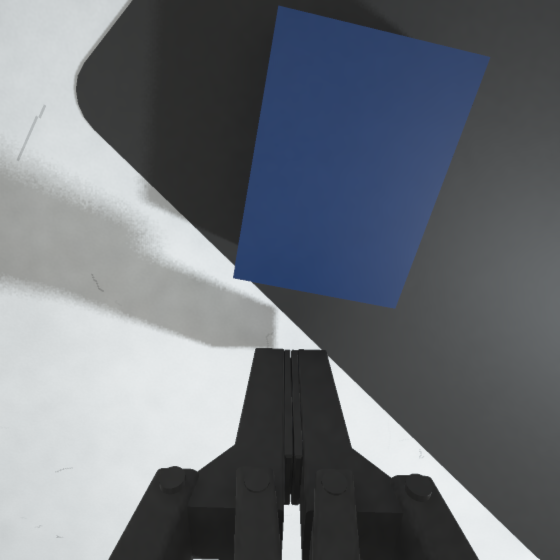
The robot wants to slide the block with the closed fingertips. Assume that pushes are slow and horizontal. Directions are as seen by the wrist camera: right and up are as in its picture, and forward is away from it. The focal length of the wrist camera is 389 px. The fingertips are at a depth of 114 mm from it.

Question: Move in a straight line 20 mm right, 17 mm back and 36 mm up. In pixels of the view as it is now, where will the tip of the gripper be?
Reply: [371, 241]

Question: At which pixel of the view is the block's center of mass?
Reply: [339, 172]

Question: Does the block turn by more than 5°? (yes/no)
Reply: yes
